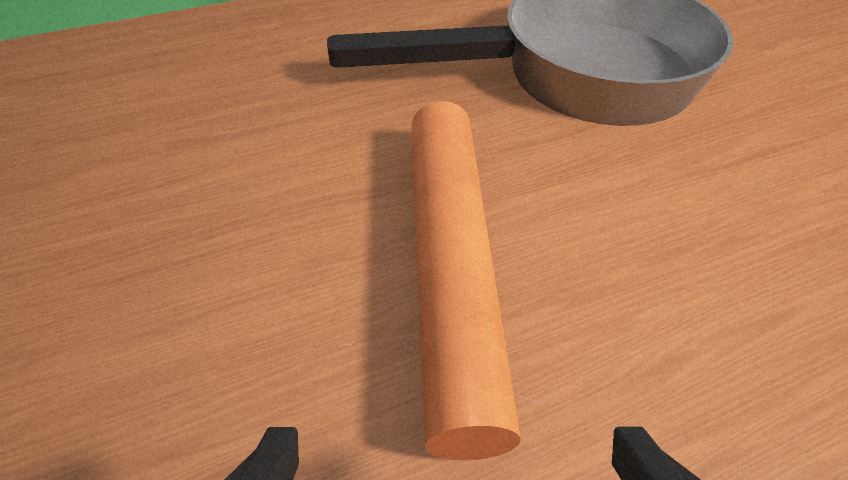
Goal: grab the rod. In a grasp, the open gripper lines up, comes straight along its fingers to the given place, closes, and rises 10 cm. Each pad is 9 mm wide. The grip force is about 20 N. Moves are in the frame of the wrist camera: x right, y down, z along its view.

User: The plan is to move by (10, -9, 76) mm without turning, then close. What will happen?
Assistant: It slips out of the fingers as they lift.
